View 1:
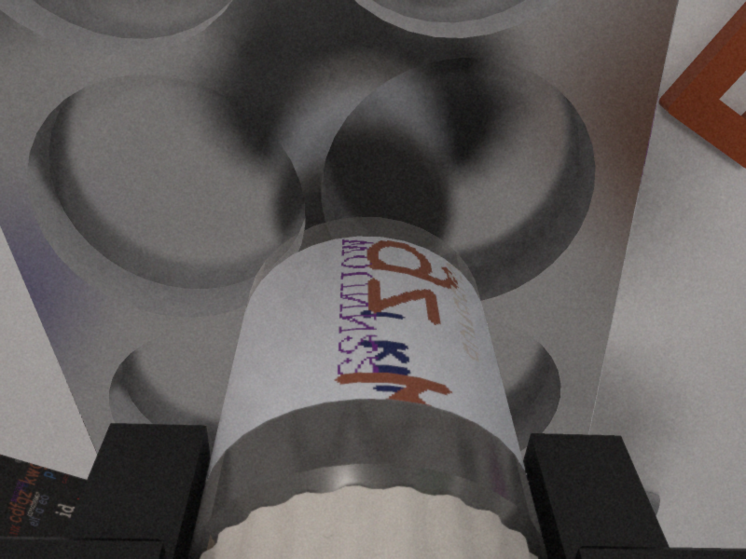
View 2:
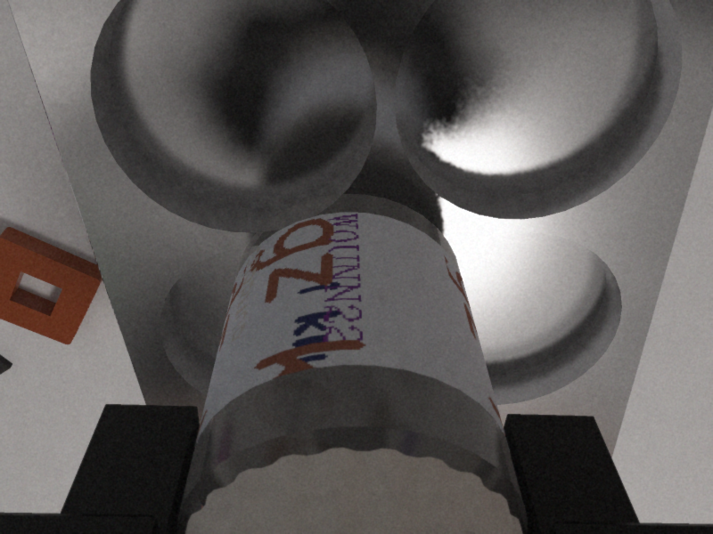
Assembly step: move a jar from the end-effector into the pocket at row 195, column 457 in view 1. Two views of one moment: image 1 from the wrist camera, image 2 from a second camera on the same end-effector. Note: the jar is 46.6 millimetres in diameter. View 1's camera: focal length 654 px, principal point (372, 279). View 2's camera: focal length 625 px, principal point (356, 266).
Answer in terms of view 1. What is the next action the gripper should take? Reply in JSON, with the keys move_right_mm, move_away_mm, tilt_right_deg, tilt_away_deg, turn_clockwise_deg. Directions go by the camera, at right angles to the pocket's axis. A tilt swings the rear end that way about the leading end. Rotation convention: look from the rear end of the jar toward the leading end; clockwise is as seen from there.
{"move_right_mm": 21.3, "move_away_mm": -19.0, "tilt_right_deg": 0, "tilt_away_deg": 0, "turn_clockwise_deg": 0}
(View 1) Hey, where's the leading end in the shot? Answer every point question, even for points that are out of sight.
(364, 312)
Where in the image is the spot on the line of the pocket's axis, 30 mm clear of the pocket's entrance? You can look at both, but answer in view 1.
(481, 283)
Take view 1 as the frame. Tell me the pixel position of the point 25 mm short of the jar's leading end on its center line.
(365, 400)
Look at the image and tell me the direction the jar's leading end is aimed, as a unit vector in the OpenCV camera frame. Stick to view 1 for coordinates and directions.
[-0.02, -0.57, 0.82]
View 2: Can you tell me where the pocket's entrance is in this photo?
(272, 338)
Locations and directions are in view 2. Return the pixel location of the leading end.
(349, 287)
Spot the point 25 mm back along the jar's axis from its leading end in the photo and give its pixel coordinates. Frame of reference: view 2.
(350, 371)
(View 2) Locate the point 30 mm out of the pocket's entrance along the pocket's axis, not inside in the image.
(259, 437)
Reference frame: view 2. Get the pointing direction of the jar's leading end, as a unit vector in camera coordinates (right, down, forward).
[-0.02, -0.57, 0.82]
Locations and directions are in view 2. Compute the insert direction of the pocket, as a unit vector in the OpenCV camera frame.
[-0.02, -0.57, 0.82]
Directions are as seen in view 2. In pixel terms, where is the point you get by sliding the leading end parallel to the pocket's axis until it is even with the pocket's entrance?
(348, 263)
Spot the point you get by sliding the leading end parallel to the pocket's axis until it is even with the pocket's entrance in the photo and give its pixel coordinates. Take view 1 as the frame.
(364, 286)
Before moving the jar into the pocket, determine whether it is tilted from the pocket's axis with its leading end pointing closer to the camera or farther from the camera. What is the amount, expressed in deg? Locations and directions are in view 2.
0°
